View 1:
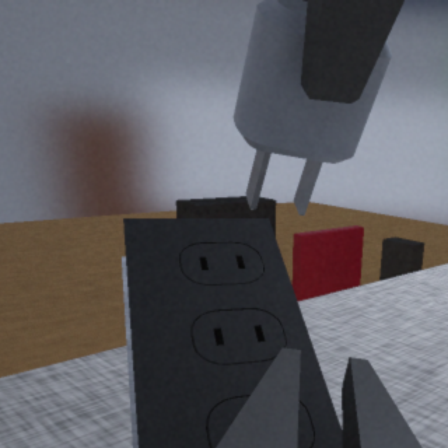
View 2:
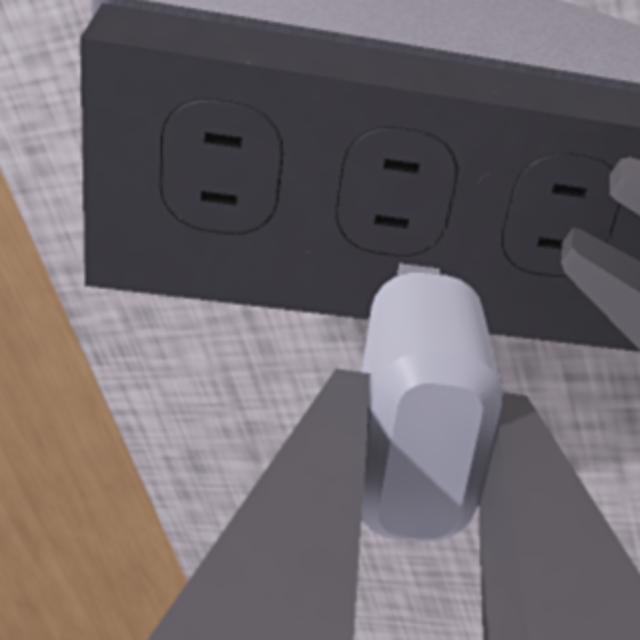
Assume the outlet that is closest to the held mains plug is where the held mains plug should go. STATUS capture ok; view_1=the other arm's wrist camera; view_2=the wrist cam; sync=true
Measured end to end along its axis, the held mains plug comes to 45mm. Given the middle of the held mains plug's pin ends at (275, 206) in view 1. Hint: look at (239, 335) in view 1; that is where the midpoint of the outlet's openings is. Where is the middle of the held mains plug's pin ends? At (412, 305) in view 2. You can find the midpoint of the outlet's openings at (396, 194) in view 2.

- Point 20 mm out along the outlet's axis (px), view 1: (244, 287)
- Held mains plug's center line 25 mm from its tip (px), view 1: (303, 110)
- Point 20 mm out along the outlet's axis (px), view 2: (399, 245)
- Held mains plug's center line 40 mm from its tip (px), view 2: (426, 443)
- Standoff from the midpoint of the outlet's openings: 48.0 mm
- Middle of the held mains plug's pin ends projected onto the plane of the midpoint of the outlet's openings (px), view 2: (403, 170)
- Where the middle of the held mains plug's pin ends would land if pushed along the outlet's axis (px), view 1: (256, 334)
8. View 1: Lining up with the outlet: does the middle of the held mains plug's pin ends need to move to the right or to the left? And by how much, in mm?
Left, 5.3 mm
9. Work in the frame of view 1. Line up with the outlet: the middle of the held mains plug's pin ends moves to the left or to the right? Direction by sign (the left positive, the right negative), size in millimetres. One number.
5.3
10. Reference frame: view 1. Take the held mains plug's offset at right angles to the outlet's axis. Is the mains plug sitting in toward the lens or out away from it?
out
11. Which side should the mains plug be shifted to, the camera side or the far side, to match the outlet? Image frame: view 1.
The camera side, 1.0 mm.
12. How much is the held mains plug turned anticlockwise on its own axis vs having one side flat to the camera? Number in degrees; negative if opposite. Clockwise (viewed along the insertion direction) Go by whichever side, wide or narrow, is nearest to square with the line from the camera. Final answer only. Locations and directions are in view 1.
21
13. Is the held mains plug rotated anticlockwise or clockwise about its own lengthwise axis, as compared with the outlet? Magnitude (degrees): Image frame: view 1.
0°
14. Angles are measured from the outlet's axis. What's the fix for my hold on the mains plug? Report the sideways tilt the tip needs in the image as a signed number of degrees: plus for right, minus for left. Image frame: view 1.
7°
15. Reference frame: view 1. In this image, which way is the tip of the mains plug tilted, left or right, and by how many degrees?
Left, 7 degrees
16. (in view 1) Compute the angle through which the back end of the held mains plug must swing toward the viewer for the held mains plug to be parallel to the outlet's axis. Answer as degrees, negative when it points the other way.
3
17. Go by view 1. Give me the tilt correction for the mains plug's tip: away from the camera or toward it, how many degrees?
Away from the camera, 3°
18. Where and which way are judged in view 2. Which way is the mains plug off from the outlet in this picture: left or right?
right
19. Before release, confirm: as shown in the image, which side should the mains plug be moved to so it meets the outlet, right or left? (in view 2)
Left
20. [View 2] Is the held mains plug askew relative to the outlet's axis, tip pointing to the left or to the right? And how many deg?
Left, 1°
